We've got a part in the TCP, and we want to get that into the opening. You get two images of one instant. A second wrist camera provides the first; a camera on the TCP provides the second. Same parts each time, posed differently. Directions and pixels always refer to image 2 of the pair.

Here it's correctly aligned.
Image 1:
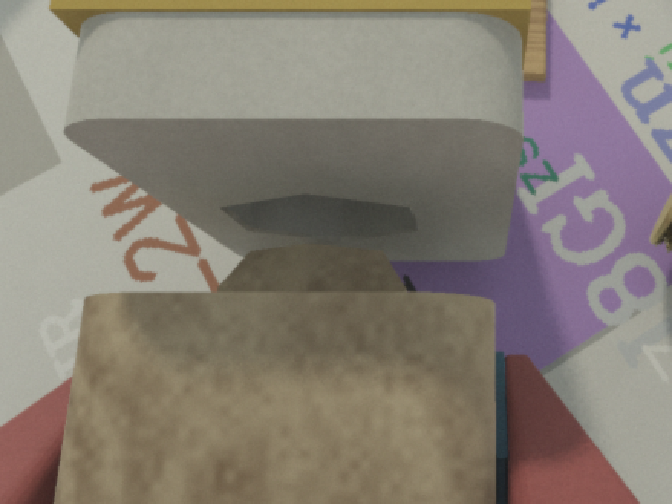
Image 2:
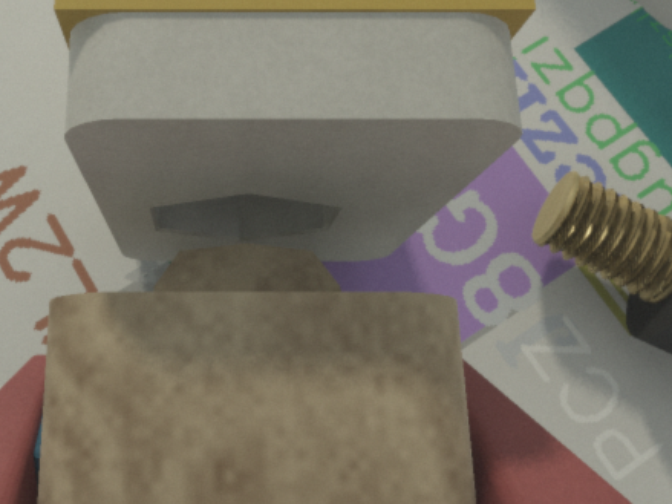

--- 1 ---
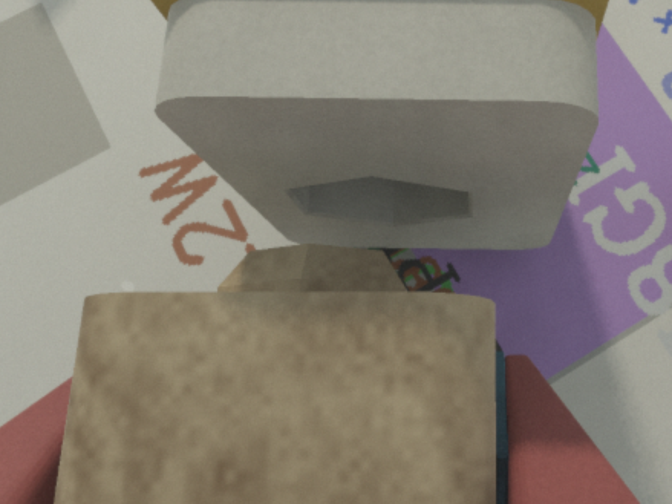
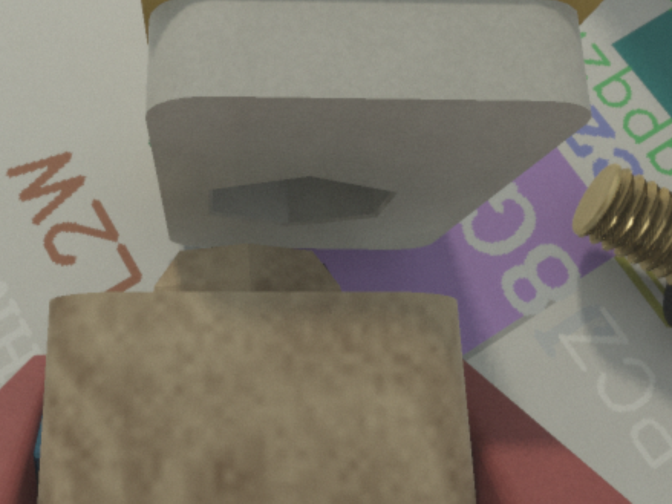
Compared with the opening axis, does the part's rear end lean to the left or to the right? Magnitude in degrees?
Right, 1°
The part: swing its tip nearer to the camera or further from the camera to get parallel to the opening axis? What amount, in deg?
0°
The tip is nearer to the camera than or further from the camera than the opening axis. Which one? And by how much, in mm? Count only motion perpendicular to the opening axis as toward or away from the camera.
Nearer, 2.5 mm
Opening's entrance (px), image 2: (297, 204)
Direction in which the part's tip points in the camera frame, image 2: [0.00, -0.95, 0.32]
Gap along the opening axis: 8.9 mm
